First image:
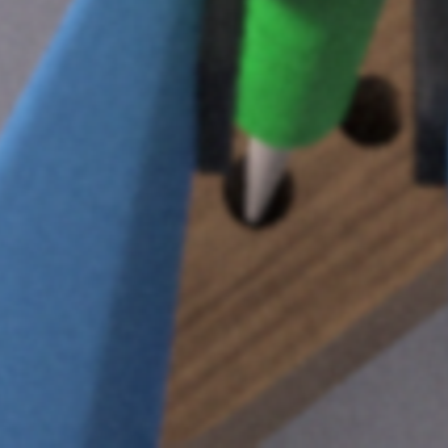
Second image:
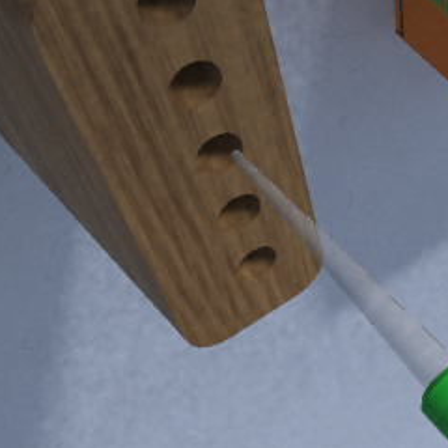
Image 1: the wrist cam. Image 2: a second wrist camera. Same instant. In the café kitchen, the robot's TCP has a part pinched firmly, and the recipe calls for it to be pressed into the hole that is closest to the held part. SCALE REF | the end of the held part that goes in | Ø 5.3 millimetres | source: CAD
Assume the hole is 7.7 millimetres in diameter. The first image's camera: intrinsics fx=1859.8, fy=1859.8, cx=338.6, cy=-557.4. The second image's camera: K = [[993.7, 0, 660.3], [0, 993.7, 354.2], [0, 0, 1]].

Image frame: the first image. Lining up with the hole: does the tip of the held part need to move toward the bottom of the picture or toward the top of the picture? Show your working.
Leading end at (252, 214), hole at (258, 190)
Gap along the axis ≈ 15.2 mm
Pushed straight in, it lands at (255, 239)
Its miss has a component of 49.4 px toward the bottom of the picture
Scale that way ≈ 10.4 px/mm
Offset = 49.4 / 10.4 = 4.8 mm
Final answer: Up

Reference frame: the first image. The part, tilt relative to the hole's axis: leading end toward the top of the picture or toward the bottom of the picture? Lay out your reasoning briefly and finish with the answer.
Leading end at (252, 214)
50 mm back along its center line: (297, 51)
If it were straight, that would be at (236, 100)
The difference has a component of 50.4 px toward the top of the picture
At about 14.14 px/mm, that's 50.4 / 14.14 = 3.6 mm
Its back end leans asin(3.6 / 50) = 4° that way, so its leading end points toward the bottom of the picture
Final answer: Down

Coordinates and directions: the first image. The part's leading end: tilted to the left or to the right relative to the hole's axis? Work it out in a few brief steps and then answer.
Leading end at (252, 214)
50 mm back along its center line: (297, 51)
If it were straight, that would be at (236, 100)
The difference has a component of 59.8 px to the right
At about 13.72 px/mm, that's 59.8 / 13.72 = 4.4 mm
Its back end leans asin(4.4 / 50) = 5° that way, so its leading end points to the left
Final answer: Left
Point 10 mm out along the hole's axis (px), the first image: (256, 172)
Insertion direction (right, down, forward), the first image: [-0.02, 0.52, 0.85]
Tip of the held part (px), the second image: (234, 153)
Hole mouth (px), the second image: (195, 85)
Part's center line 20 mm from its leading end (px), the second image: (336, 262)
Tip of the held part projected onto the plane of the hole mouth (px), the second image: (164, 82)

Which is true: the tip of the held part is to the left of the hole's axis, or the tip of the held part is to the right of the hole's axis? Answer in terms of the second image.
Left

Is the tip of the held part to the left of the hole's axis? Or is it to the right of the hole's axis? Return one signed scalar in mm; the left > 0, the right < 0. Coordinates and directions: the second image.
2.7
